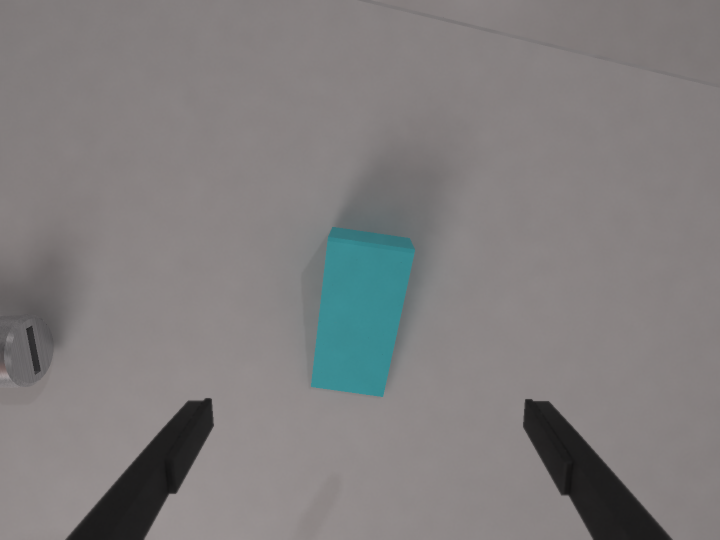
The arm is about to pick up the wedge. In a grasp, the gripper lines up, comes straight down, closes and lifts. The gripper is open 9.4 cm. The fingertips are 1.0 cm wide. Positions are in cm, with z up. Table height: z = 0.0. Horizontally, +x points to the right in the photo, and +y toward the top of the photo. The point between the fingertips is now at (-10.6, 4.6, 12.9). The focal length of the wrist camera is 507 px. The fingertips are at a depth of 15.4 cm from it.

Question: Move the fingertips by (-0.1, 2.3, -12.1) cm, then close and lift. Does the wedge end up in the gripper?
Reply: Yes
